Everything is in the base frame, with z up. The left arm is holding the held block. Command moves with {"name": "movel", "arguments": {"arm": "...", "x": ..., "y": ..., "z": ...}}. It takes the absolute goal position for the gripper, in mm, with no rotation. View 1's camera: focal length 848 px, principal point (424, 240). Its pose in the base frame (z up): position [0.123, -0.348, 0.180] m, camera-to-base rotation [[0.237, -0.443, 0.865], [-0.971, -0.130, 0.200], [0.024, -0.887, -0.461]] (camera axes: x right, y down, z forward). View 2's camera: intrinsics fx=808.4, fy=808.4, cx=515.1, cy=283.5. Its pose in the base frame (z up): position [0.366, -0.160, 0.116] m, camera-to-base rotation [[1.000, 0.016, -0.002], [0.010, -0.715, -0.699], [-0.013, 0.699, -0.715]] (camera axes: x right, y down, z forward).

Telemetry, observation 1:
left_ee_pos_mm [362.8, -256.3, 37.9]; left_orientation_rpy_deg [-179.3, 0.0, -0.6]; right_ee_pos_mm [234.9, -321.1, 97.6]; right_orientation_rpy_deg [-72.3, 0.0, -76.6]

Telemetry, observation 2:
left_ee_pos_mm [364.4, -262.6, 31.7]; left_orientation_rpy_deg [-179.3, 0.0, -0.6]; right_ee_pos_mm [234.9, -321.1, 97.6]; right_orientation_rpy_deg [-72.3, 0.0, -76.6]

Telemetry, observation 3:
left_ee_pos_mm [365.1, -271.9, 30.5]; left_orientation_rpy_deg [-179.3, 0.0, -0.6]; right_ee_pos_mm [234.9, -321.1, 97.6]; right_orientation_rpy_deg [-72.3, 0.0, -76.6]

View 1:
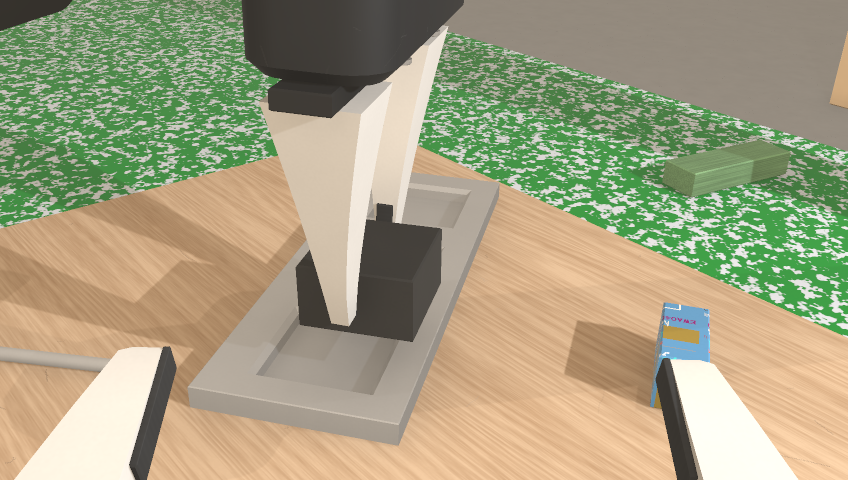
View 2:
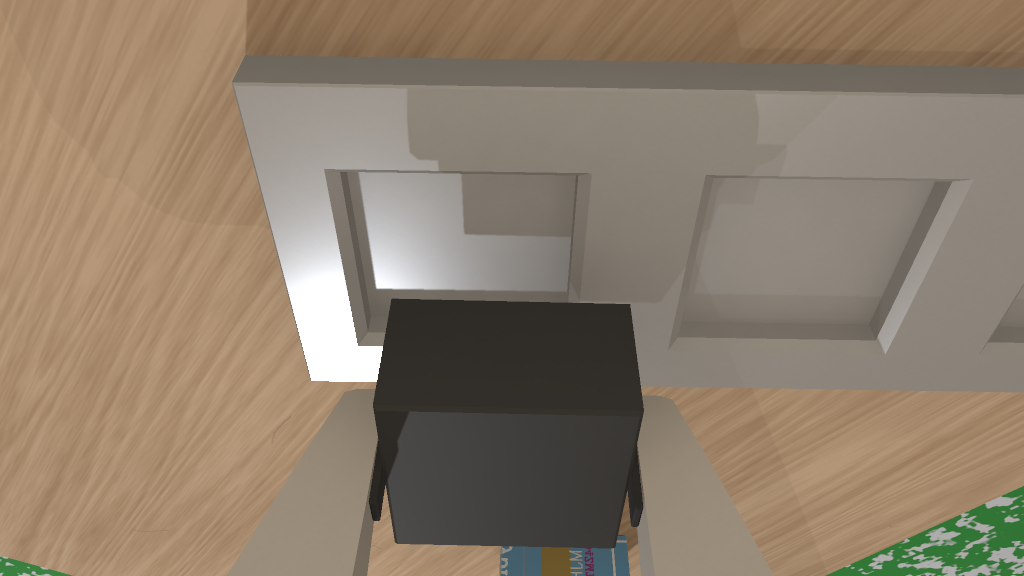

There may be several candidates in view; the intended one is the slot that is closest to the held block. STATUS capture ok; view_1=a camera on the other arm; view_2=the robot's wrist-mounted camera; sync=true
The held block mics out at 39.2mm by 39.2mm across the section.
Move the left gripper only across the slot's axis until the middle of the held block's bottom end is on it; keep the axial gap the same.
{"name": "movel", "arguments": {"arm": "left", "x": 356.3, "y": -259.1, "z": 30.5}}
